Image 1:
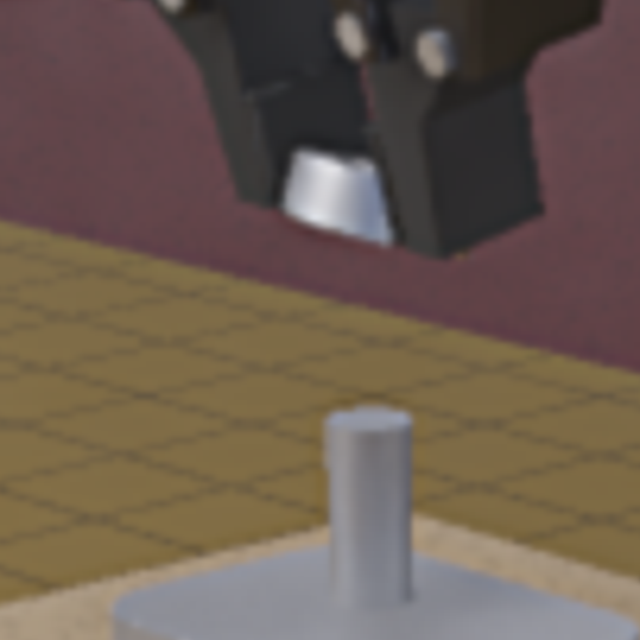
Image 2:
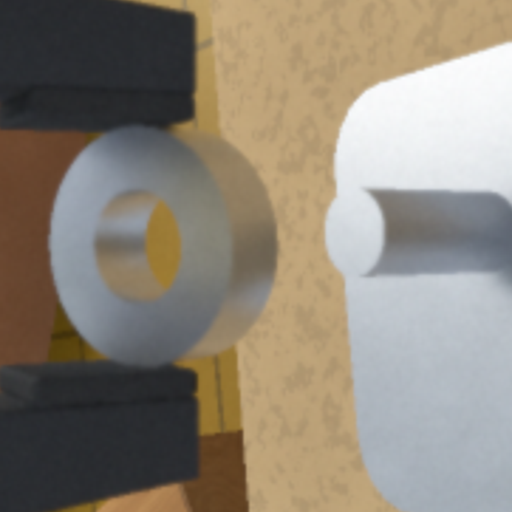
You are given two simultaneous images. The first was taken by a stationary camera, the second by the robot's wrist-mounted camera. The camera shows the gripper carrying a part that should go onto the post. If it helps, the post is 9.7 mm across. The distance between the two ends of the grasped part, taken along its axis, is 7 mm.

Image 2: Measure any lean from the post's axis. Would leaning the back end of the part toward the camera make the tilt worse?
Yes
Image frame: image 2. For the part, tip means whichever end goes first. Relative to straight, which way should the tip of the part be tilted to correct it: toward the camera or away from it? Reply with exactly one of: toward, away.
toward
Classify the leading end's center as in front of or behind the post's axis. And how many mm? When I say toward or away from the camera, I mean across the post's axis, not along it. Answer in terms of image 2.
1 mm in front
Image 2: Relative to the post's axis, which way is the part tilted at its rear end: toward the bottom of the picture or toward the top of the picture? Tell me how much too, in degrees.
2 degrees down
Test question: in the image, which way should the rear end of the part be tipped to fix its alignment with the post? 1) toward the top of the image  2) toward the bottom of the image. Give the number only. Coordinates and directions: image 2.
1
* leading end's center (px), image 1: (376, 233)
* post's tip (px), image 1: (369, 419)
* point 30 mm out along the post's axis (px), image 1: (366, 163)
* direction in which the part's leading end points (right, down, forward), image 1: [-0.24, 0.97, 0.10]
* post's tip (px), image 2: (353, 232)
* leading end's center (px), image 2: (186, 243)
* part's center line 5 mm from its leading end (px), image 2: (152, 245)
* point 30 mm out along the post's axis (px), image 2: (111, 233)
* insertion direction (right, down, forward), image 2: [0.74, 0.01, 0.67]
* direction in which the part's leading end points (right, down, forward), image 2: [0.53, -0.02, 0.85]
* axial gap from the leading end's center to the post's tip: 22 mm
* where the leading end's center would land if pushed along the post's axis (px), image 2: (357, 241)
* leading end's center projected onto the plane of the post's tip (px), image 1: (378, 420)
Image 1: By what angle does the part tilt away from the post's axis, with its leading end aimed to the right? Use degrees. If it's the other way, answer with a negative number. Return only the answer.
-14
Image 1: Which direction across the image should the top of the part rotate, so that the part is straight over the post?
Left
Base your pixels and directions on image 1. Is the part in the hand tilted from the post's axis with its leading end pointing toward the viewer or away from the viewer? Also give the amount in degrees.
7 degrees toward
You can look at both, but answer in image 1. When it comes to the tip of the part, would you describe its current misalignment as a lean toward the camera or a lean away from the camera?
Toward
